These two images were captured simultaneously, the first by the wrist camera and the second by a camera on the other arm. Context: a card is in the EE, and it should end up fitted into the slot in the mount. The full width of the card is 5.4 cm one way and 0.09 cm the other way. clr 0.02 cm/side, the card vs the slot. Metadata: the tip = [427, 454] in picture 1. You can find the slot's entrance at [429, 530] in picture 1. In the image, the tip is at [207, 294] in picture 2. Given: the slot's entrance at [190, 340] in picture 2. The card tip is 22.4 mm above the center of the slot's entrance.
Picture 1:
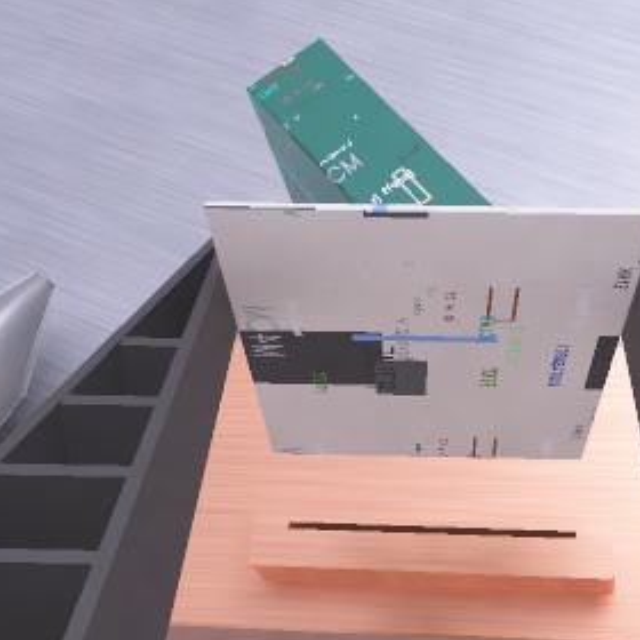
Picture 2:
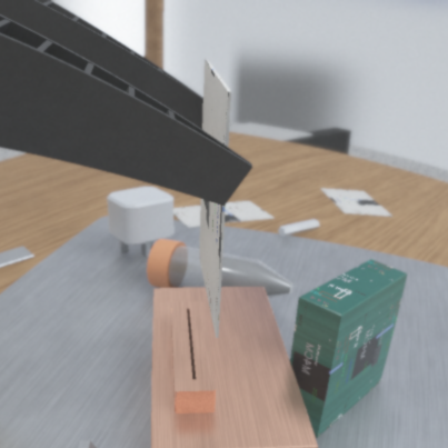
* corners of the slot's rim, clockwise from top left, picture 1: [294, 521], [570, 531], [570, 538], [293, 528]
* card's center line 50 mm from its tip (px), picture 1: [428, 335]
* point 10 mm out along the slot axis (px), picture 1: [422, 513]
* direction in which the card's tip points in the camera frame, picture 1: [0.01, 0.58, 0.81]
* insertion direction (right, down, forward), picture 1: [0.13, 0.59, 0.80]
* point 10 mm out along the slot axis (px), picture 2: [191, 319]
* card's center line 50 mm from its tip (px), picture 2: [212, 174]
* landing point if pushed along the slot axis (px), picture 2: [206, 342]
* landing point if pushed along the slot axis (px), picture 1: [441, 496]

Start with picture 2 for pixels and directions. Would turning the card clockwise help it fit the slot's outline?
Yes.

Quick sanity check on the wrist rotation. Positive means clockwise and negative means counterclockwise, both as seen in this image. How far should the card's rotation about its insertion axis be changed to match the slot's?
3°

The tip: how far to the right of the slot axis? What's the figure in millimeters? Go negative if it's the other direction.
6.5

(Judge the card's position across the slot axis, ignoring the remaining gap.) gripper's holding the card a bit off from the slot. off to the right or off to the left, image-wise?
to the right

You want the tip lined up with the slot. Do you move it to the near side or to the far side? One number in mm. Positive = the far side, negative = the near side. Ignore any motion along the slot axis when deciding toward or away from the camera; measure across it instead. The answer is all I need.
1.4

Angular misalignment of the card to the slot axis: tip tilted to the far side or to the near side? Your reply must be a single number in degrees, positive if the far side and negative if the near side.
7
